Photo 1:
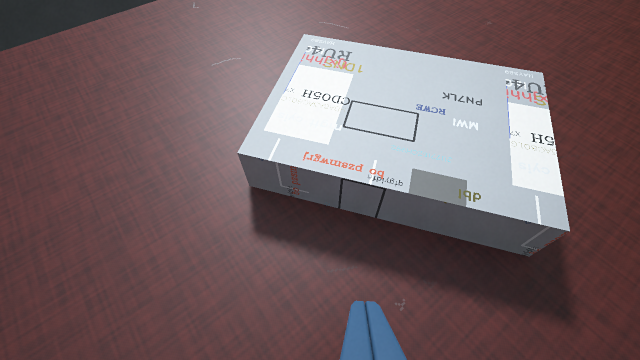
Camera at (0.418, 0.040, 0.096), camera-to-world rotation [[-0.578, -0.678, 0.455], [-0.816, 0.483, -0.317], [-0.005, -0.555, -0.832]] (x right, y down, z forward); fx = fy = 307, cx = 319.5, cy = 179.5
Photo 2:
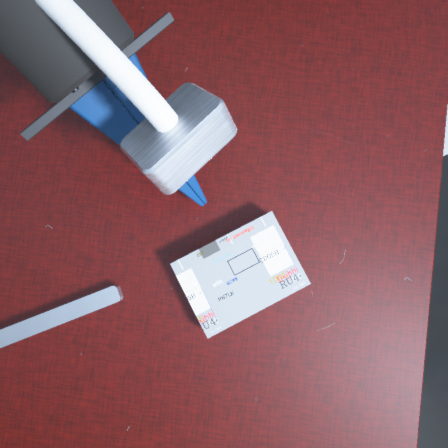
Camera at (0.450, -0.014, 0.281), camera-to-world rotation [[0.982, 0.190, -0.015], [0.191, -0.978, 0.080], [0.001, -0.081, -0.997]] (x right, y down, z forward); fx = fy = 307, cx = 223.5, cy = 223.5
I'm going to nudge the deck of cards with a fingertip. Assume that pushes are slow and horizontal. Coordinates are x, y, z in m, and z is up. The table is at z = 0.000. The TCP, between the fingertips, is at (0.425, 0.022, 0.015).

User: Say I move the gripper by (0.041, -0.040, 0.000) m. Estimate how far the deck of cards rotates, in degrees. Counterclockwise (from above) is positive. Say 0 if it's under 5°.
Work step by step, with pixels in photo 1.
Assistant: The push goes from (364, 307) to (377, 136).
In photo 1, it goes mostly up.
The center of mass is at (399, 128). Projected to the push's height, it's at (402, 118).
The push's line passes left of the center of mass.
Pushing up, left of the center of mass, turns it clockwise.
Answer: -8

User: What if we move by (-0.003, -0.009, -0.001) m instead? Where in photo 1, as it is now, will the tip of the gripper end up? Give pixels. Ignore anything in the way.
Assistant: (398, 299)

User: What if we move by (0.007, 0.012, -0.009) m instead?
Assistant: (310, 321)

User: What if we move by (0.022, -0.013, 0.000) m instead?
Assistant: (351, 214)
